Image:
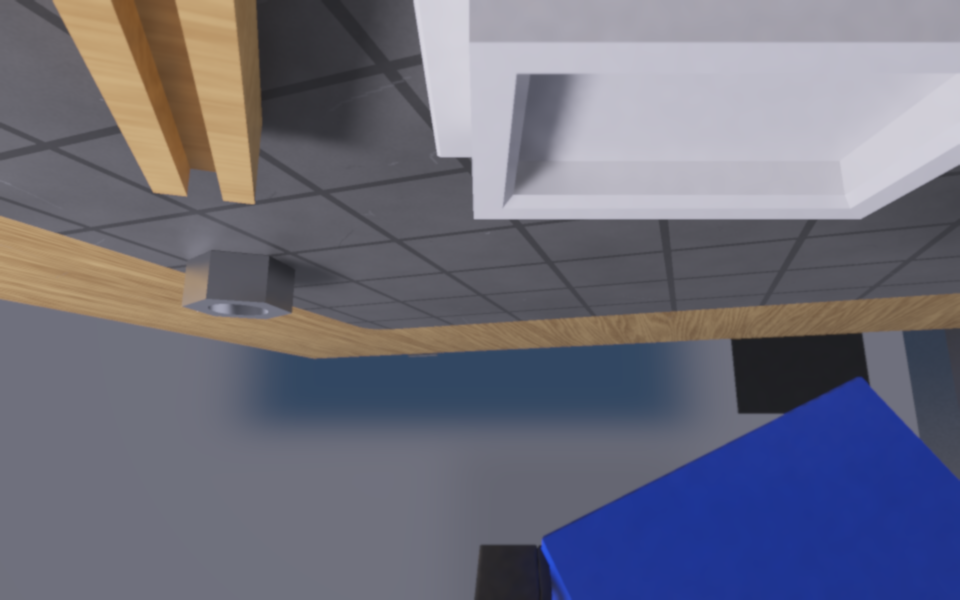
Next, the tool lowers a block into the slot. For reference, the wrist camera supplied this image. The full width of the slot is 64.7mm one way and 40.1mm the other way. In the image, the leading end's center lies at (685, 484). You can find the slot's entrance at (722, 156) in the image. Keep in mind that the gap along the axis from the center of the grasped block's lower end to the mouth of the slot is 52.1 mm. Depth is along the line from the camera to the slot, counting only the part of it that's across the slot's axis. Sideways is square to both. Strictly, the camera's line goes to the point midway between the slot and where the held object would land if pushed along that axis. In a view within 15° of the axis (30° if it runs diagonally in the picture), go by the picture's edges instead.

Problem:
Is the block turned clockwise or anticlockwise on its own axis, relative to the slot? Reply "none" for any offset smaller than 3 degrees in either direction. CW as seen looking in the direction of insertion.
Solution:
none
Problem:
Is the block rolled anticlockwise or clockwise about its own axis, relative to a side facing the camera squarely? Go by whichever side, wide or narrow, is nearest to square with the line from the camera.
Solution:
clockwise
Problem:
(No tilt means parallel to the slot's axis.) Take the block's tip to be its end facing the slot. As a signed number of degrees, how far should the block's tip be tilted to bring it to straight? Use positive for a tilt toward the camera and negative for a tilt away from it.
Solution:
+13°
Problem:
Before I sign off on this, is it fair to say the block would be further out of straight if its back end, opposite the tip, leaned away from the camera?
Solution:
No
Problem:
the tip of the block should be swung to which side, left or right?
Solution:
right
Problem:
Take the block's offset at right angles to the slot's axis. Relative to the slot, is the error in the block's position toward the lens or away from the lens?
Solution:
Away from the lens
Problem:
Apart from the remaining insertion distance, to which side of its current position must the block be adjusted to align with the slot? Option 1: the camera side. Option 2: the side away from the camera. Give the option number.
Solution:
1
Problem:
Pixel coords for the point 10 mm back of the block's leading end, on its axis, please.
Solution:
(720, 537)
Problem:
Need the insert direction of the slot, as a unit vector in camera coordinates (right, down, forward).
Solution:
[0.00, -0.98, 0.22]
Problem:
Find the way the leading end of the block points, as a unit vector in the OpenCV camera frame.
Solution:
[-0.41, -0.74, 0.54]
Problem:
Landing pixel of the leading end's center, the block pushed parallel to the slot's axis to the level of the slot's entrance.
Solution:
(665, 212)
